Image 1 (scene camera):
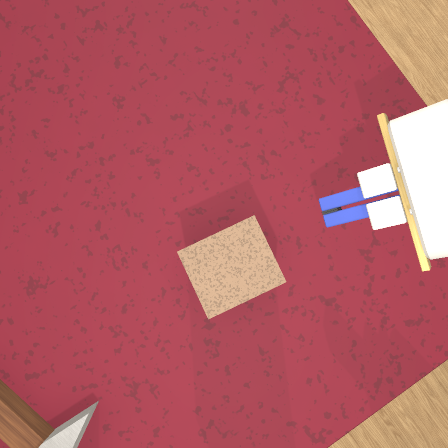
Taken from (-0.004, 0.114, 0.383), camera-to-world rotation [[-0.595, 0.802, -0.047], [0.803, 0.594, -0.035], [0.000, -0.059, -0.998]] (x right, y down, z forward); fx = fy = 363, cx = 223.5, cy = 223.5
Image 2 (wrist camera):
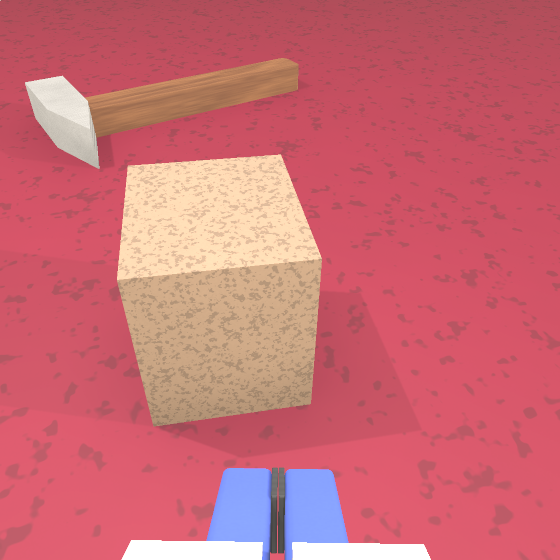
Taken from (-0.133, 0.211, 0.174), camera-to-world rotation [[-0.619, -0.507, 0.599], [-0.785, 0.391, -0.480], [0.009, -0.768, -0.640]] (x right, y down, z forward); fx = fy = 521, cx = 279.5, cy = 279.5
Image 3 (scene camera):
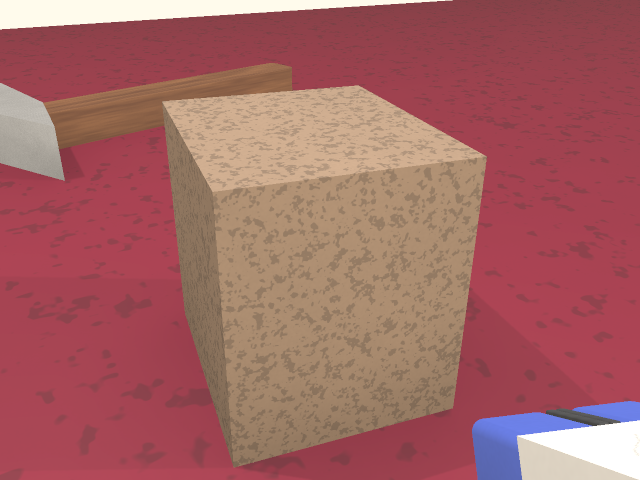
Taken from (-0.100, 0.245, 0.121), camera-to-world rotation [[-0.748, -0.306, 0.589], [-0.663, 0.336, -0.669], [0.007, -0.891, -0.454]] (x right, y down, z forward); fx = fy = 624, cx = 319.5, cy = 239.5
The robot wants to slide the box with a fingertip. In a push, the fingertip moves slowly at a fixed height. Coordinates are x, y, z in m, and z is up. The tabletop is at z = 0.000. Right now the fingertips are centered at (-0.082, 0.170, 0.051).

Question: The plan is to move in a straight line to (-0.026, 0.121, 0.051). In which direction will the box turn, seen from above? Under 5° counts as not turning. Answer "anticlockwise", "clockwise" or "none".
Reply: anticlockwise

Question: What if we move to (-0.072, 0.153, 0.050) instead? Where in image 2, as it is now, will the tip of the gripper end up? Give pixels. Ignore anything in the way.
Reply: (304, 428)

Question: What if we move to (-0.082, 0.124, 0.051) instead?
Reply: (403, 399)

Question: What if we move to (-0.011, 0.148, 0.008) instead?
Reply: (210, 382)

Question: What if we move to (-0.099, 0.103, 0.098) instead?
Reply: (551, 275)

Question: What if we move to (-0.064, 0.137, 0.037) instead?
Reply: (325, 408)
